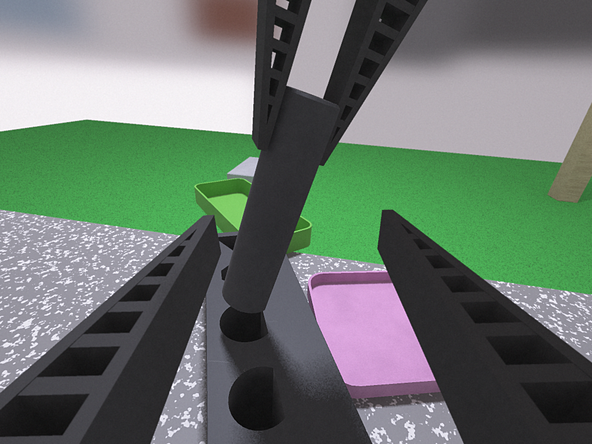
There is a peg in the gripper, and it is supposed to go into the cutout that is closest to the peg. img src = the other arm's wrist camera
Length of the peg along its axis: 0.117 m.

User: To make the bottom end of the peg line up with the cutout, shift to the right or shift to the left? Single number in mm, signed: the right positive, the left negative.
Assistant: 0.0
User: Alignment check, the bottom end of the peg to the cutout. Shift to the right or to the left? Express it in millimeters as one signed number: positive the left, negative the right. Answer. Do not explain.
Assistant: 0.0
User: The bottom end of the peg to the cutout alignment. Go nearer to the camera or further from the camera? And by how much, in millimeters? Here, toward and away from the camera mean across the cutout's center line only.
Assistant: Nearer, 1.5 mm
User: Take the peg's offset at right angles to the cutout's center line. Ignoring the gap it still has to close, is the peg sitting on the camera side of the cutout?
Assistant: No
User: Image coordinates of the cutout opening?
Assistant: (247, 319)
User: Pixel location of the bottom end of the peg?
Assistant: (247, 295)
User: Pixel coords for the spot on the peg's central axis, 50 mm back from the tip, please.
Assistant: (270, 225)
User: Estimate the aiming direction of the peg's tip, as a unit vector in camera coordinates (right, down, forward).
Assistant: [-0.32, 0.85, 0.42]
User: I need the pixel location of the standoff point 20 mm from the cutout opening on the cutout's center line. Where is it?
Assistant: (247, 295)
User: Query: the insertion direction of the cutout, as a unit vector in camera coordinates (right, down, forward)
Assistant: [-0.06, 0.89, 0.45]
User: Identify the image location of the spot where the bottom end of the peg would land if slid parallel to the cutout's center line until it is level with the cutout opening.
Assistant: (247, 317)
